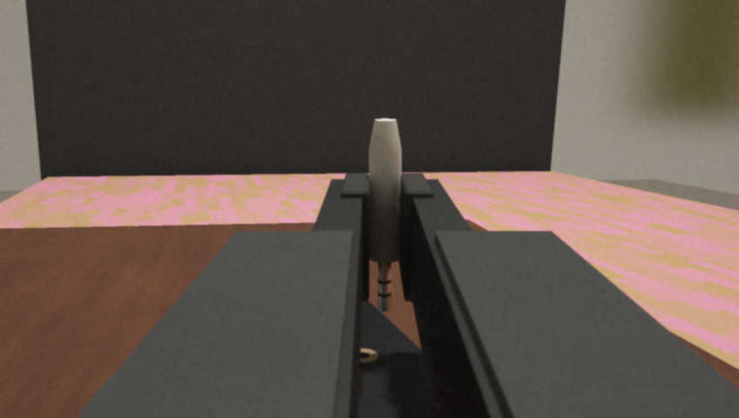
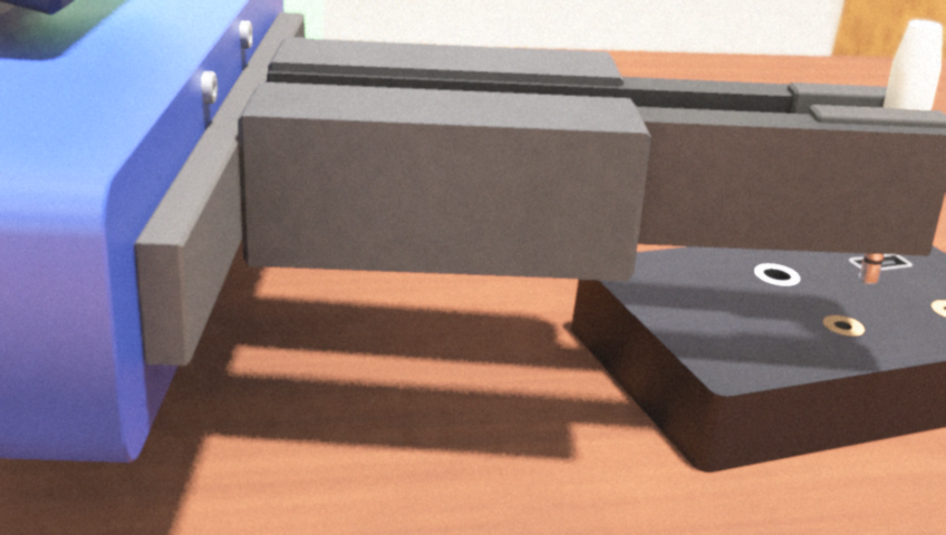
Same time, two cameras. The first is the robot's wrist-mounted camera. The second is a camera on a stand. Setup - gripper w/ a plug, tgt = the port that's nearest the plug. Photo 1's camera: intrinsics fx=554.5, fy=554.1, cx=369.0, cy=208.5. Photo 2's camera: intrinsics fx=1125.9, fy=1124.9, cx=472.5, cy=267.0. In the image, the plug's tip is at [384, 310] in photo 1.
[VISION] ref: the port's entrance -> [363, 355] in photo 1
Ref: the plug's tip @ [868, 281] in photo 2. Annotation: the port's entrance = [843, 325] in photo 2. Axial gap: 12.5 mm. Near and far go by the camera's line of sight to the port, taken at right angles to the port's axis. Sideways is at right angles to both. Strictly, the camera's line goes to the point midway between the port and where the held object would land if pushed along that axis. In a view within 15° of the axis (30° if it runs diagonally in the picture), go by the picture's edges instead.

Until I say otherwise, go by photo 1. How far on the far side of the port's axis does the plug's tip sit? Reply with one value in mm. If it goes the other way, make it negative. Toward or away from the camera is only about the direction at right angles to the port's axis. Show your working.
Photo 1: bottom at [384, 310], port at [363, 355]
Photo 2: bottom at [868, 281], port at [843, 325]
Let g be the gap along the axis, d the offset away from photo 1's camera, and s the offset to the right in photo 1
s ≈ 5.1 mm
In photo 1 it looks 11.3 mm out along the axis: 0.9 g + 0.44 d - 0.01 s = 11.3
In photo 2 it looks 2.1 mm across the axis (right is positive): 0.92 d + 0.39 s = 2.1
Solving: g = 12.6 mm, d = 0.1 mm
Final answer: 0.1

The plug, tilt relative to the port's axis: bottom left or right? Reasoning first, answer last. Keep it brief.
Bottom at [384, 310]
30 mm back along its center line: [384, 195]
If it were straight, that would be at [388, 194]
The difference has a component of 3.3 px left
At about 4.09 px/mm, that's 3.3 / 4.09 = 0.8 mm
Its upper end leans asin(0.8 / 30) = 2° that way, so its bottom points right
Final answer: Right

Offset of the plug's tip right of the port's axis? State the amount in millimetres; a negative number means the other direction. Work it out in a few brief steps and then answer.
Bottom at [384, 310], port at [363, 355]
Gap along the axis ≈ 12.5 mm
Pushed straight in, it lands at [382, 355]
Its miss has a component of 19.6 px right
Scale that way ≈ 3.84 px/mm
Offset = 19.6 / 3.84 = 5.1 mm
Final answer: 5.1

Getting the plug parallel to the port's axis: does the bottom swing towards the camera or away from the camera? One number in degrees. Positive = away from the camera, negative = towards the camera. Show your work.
If it were straight, the plug would be seen about 69° from end-on
It's seen about 66° from end-on
Its upper end leans 69 - 66 = 3° towards the camera, so its bottom points away from the camera
Final answer: -3
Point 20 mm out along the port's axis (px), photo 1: [365, 281]
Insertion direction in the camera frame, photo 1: [-0.03, 0.98, 0.19]
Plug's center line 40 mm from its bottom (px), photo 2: [914, 73]
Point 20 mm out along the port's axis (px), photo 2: [868, 233]
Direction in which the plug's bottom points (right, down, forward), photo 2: [-0.05, 0.90, 0.43]
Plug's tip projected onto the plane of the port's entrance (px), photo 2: [851, 338]

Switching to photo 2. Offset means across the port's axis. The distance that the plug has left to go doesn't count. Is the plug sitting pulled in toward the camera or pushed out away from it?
Pulled in toward the camera, 4.6 mm.

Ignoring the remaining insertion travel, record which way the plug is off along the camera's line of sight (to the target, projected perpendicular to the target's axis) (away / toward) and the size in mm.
Toward, 4.6 mm
